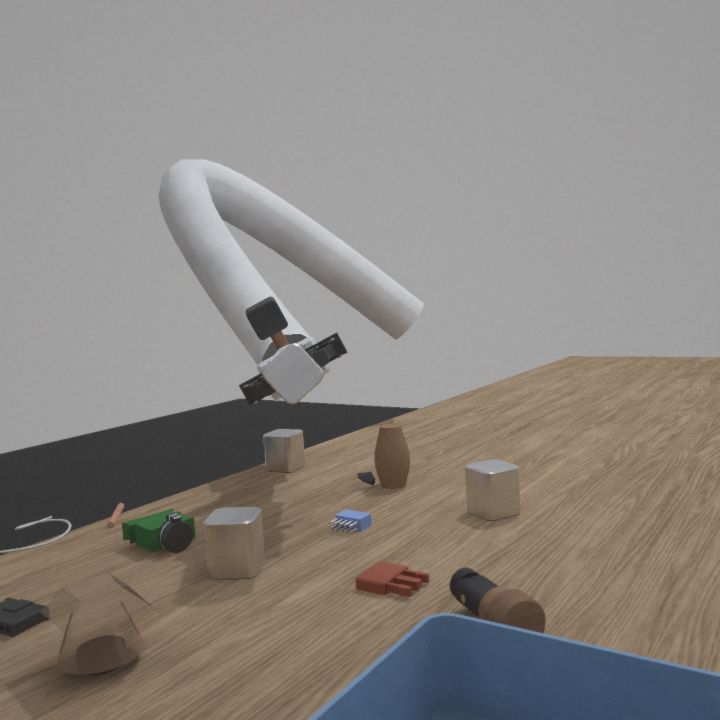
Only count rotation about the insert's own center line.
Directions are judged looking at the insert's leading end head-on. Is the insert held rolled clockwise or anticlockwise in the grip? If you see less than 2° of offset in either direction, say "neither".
Anticlockwise

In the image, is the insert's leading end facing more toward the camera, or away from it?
Toward

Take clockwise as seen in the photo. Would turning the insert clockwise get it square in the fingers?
Yes

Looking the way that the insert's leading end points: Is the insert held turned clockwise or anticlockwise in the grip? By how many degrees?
14° clockwise
